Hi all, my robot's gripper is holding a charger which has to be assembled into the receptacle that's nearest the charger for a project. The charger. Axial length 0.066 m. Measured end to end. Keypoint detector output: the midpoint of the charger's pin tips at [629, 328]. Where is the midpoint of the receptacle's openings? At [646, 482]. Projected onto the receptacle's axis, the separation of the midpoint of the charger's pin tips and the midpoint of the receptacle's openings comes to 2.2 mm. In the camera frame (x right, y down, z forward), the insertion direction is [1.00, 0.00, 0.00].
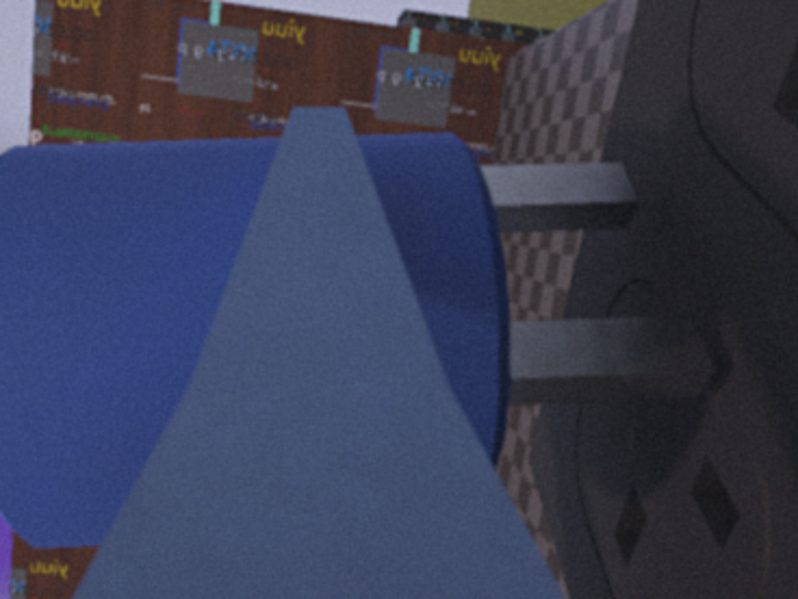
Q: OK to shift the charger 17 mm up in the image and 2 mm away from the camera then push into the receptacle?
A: Not yet. That move goes the wrong way. Swing the charger's back end 2° up in the image, pivoting on its tip. Turn it 14° counterclockwise, as seen from its back end. Shift the charger 17 mm down in the image and 2 mm away from the camera. Then guide it straight in.
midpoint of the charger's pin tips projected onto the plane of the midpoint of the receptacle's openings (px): [650, 328]
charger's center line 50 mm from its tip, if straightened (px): [176, 328]
